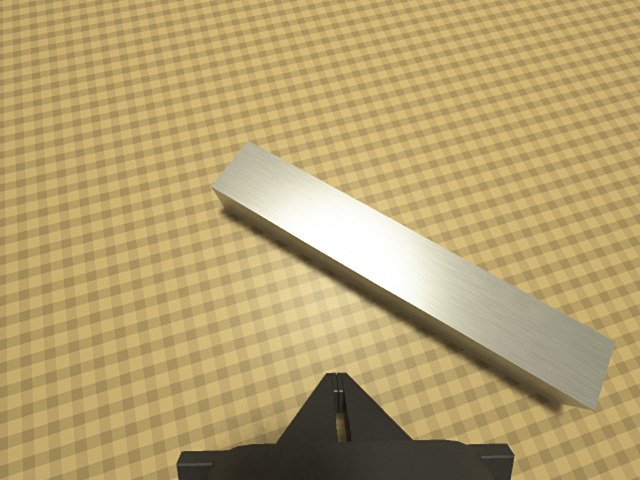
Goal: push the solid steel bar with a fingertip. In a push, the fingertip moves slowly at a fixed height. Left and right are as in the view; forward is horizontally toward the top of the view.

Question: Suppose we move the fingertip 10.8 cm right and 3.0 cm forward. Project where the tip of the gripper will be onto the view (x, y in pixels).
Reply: (532, 323)

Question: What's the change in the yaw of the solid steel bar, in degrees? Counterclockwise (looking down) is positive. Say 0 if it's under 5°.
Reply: 15
